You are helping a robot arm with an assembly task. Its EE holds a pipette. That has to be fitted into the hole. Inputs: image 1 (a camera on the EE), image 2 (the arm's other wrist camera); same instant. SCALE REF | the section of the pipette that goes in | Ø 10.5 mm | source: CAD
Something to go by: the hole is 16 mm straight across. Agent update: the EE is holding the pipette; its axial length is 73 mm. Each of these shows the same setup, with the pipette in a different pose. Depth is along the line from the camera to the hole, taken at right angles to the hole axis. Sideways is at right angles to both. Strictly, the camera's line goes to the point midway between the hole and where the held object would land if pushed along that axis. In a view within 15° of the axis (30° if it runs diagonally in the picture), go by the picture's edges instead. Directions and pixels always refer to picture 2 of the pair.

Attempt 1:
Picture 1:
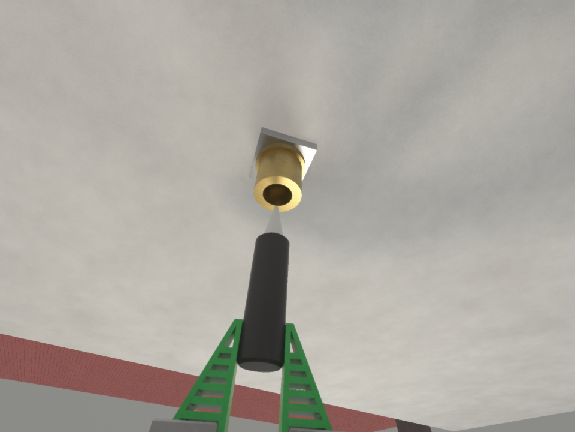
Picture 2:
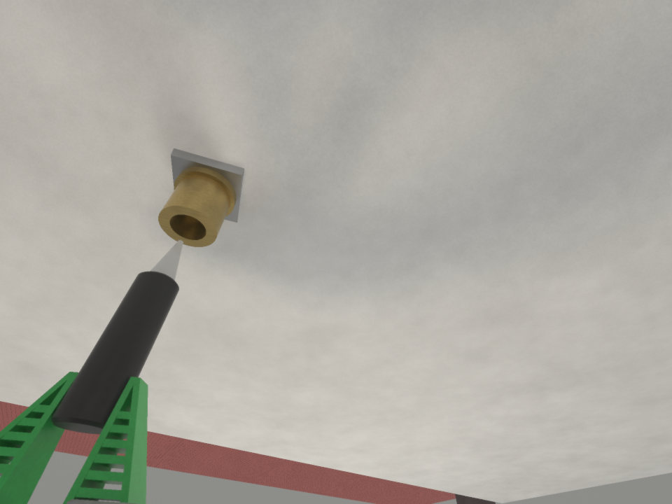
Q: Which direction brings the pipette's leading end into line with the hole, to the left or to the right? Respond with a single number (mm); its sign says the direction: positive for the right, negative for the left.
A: 0.0
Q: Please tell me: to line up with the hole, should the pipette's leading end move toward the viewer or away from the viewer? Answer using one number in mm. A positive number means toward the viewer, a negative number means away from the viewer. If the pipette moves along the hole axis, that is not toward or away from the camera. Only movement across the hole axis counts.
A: 0.0
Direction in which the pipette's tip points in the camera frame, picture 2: [0.05, -0.75, 0.66]
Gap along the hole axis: 8.9 mm

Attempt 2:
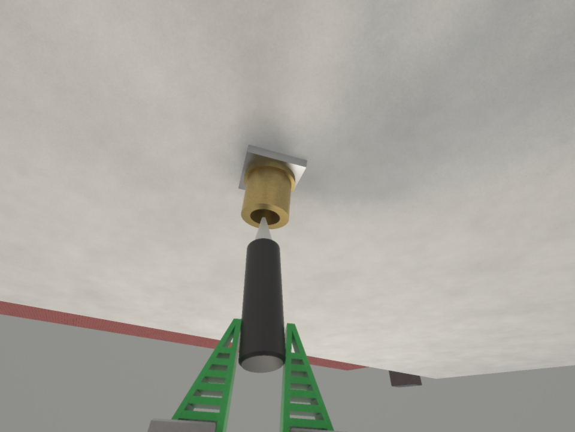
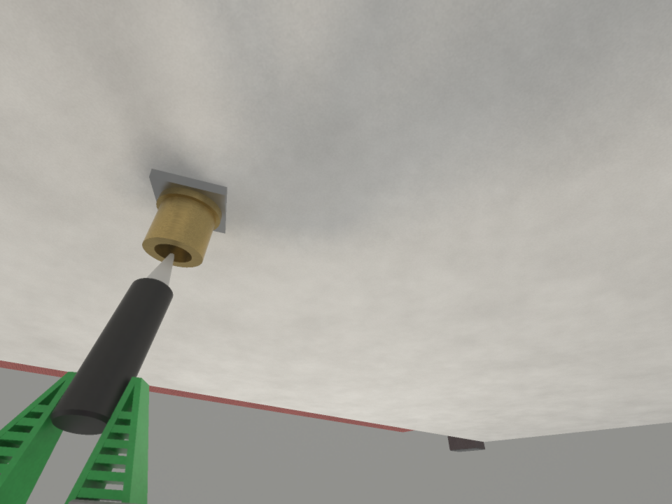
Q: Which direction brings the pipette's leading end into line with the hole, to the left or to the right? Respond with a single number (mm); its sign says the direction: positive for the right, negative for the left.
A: 0.3
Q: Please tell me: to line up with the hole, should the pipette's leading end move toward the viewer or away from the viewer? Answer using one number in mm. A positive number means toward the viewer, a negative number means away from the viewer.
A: 0.8
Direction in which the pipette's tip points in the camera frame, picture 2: [-0.06, -0.65, 0.76]
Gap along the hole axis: 0.5 mm

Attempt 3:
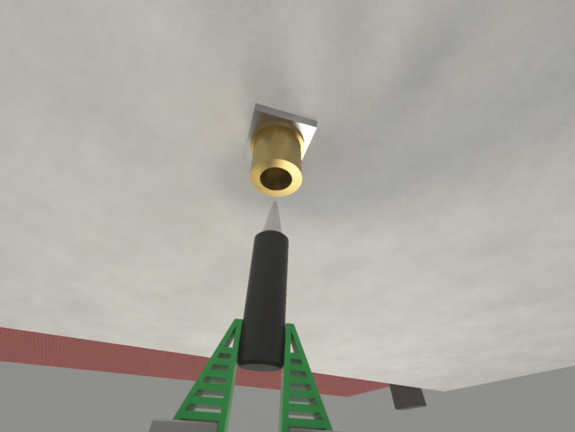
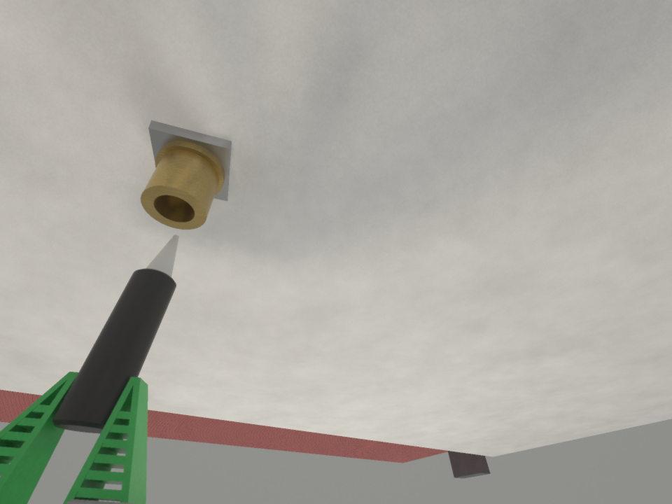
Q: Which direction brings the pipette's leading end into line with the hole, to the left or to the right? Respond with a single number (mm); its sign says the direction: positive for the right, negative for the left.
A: -4.6
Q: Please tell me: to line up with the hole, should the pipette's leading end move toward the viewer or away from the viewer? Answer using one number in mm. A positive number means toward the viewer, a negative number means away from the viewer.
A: 7.5
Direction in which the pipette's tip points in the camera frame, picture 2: [0.04, -0.79, 0.62]
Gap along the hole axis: 7.4 mm

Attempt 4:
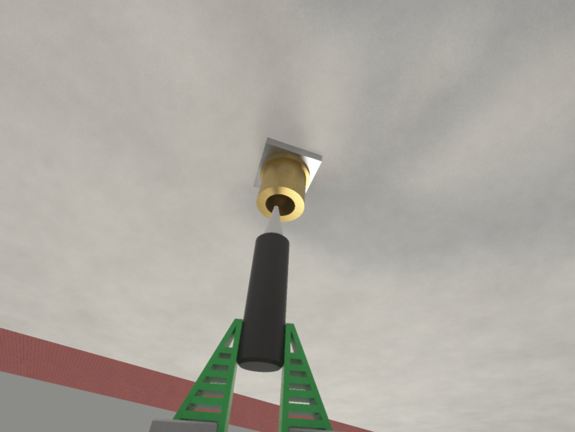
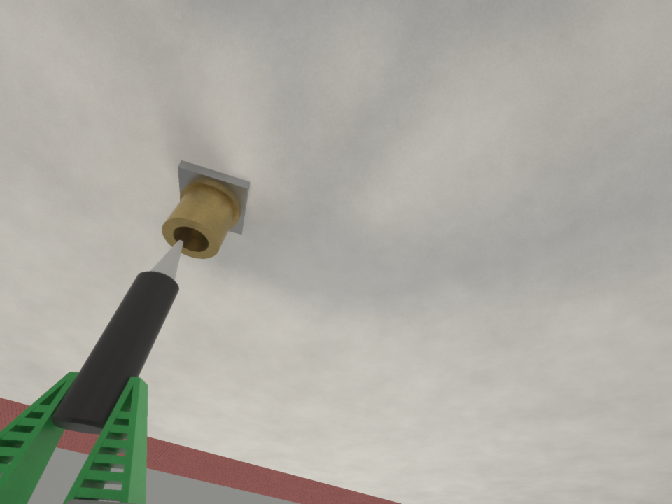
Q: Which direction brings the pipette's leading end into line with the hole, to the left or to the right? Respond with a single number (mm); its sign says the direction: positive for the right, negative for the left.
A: 3.2
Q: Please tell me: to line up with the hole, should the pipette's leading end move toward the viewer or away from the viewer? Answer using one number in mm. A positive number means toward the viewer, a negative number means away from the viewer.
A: -1.7
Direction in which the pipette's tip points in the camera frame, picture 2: [0.05, -0.75, 0.66]
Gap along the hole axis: 5.0 mm

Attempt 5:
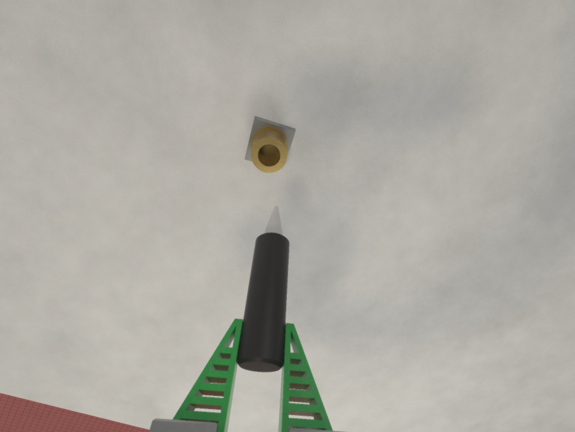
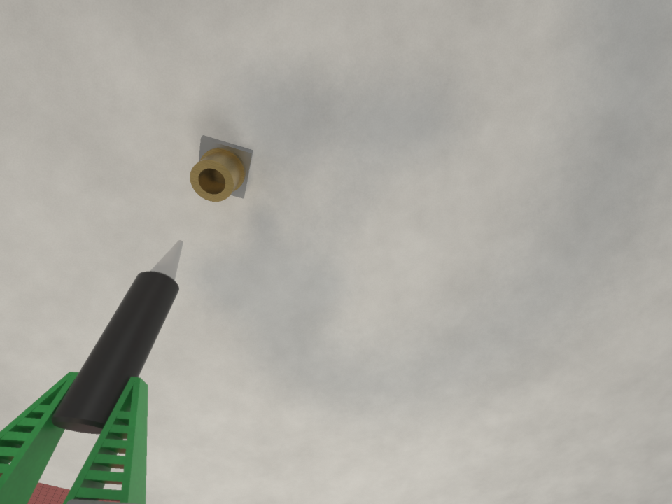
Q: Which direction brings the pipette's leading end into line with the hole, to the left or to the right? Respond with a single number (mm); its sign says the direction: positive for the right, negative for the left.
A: -3.7
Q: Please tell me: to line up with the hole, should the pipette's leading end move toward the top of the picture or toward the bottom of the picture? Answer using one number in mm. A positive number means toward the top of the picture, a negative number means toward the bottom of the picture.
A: 7.4
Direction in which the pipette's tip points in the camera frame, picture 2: [0.05, -0.75, 0.66]
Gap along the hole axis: 64.8 mm

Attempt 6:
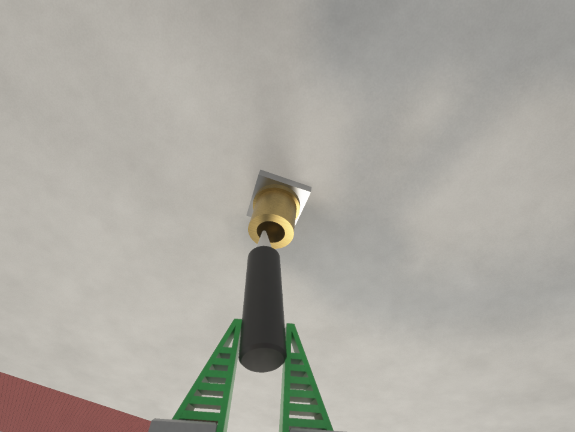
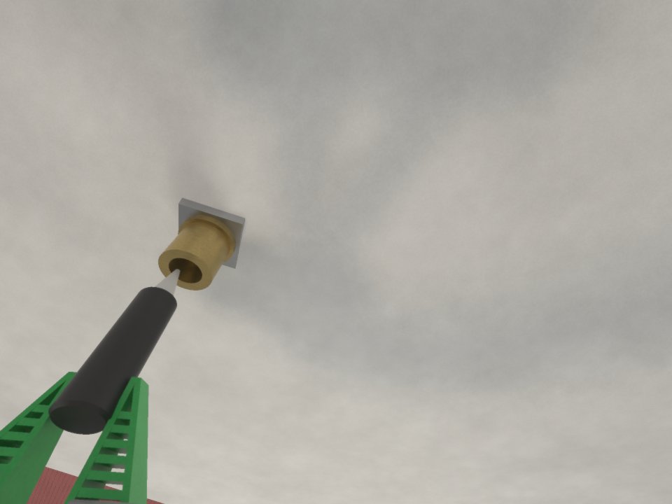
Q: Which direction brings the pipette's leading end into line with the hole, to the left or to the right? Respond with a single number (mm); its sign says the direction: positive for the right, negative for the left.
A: 2.8
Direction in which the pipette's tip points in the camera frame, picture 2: [-0.06, -0.52, 0.85]
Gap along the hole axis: 0.4 mm
